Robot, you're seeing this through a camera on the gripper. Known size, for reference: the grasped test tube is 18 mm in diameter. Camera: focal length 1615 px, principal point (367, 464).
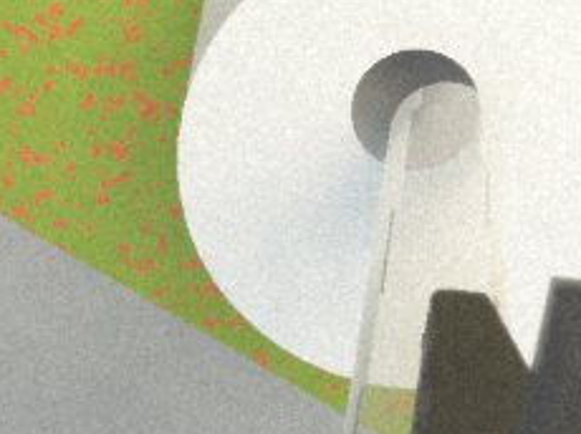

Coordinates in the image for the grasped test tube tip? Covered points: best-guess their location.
(446, 136)

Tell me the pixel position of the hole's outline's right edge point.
(480, 102)

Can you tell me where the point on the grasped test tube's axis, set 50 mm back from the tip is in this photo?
(439, 261)

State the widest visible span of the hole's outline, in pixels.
130 px

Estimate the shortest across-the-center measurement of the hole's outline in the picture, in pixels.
121 px

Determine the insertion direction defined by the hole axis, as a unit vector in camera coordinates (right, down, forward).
[-0.02, -0.58, 0.82]

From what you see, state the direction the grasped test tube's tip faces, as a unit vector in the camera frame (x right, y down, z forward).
[0.06, -0.50, 0.86]

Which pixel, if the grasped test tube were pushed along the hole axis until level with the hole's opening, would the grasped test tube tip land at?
(444, 121)

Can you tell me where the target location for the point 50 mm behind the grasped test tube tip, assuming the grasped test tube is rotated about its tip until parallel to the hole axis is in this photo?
(467, 291)

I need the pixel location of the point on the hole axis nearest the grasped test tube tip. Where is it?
(417, 125)

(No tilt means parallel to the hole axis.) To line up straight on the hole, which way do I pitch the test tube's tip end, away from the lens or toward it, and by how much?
Toward the lens, 6°

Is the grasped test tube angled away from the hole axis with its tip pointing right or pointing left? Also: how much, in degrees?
right, 4°

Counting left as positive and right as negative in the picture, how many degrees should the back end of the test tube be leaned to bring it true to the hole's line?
-4°

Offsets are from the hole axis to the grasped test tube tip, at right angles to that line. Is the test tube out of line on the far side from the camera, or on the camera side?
On the far side from the camera, 2 mm.
